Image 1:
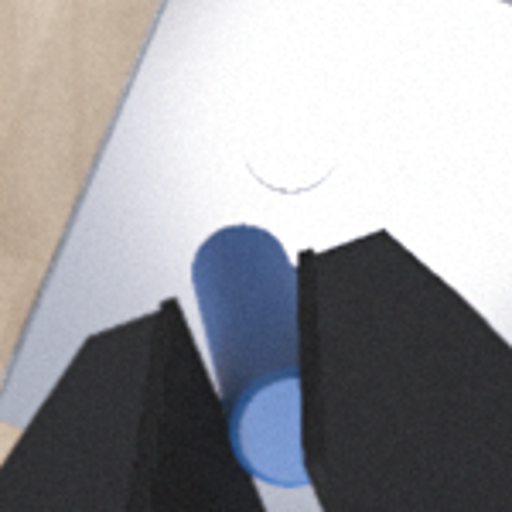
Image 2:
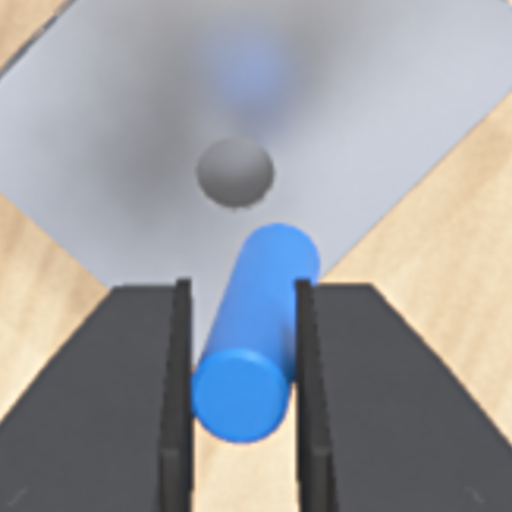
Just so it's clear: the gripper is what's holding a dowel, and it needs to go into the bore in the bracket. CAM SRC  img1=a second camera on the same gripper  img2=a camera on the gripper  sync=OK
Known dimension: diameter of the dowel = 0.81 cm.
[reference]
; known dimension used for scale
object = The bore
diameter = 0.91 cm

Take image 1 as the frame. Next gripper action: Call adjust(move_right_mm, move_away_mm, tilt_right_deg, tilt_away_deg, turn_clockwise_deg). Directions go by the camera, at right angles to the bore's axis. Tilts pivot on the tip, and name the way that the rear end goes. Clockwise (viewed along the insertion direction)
adjust(4.2, -1.3, -7, 2, 0)
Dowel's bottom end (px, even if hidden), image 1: [240, 269]
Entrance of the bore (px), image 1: [290, 147]
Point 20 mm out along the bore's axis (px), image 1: [292, 216]
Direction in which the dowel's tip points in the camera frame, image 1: [-0.11, -0.14, 0.98]
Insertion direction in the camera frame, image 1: [0.01, -0.18, 0.98]
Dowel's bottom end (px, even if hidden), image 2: [279, 260]
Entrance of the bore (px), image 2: [235, 174]
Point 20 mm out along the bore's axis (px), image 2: [235, 228]
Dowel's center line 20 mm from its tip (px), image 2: [257, 334]
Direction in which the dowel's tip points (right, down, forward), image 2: [0.13, -0.17, 0.98]
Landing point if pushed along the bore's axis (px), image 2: [273, 177]
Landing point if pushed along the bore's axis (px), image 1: [245, 161]

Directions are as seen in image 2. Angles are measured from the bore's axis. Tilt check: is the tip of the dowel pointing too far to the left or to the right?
right

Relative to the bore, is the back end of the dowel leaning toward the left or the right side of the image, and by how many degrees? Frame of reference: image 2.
Toward the left side, 6.9 degrees
